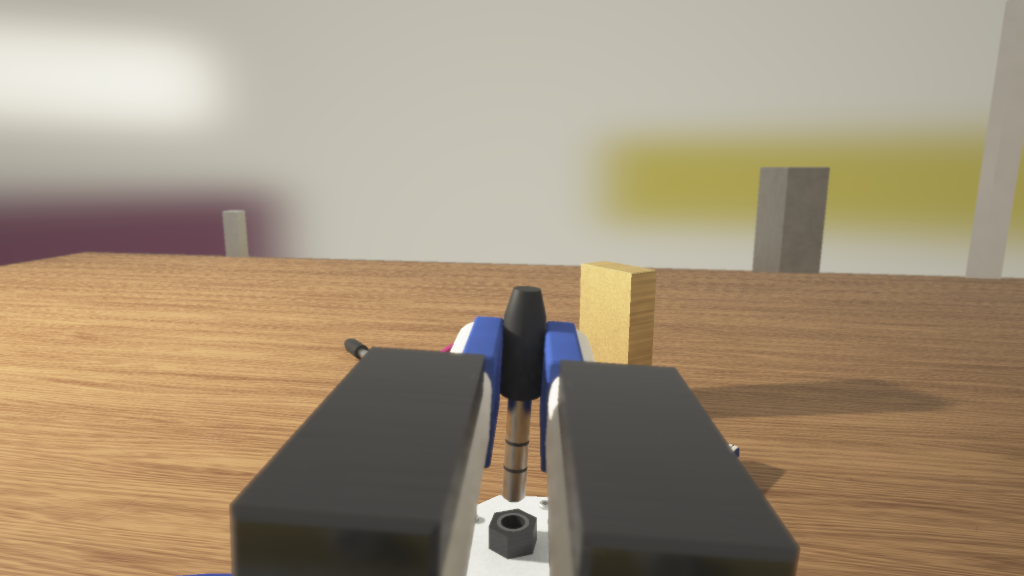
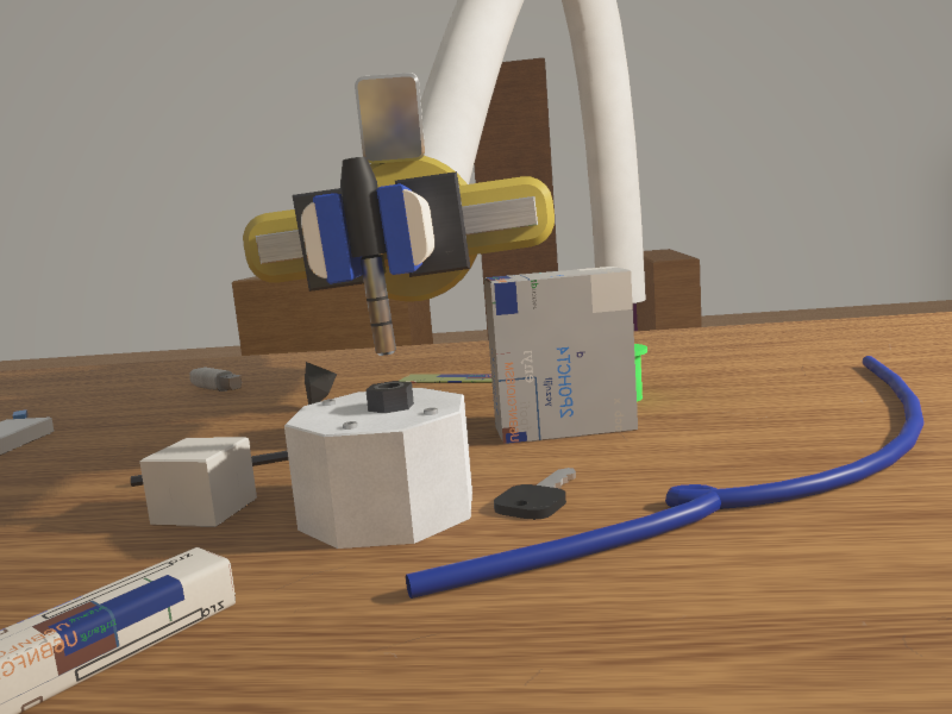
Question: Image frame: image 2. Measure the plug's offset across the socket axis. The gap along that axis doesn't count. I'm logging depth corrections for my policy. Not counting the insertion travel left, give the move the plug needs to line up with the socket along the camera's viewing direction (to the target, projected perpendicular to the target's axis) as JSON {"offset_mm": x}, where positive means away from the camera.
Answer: {"offset_mm": -3.3}
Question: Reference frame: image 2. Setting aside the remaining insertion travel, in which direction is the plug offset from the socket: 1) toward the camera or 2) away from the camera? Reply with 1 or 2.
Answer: 2
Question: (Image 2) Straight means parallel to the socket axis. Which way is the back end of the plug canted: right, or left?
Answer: It's canted left.
